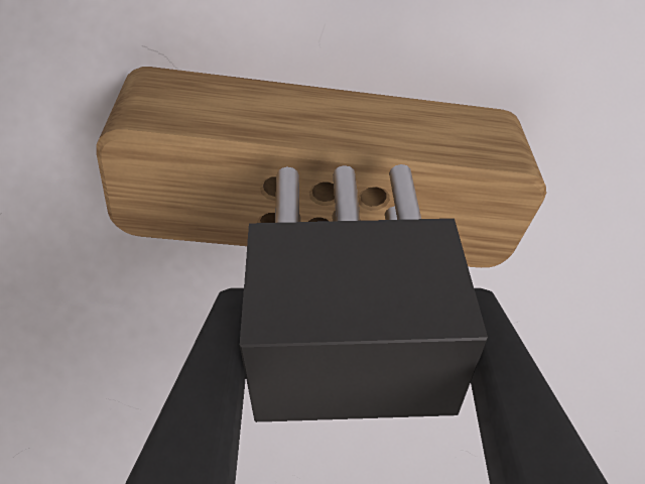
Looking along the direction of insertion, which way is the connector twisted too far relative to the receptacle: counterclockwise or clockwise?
counterclockwise
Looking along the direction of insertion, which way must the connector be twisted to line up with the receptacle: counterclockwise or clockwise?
clockwise
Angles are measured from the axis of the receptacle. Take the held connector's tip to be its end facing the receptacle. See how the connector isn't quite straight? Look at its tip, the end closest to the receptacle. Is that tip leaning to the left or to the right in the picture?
Left
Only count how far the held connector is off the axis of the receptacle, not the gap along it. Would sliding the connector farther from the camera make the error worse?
No
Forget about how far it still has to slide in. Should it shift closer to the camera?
No
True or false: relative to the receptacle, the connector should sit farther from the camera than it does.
True
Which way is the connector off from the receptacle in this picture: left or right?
right
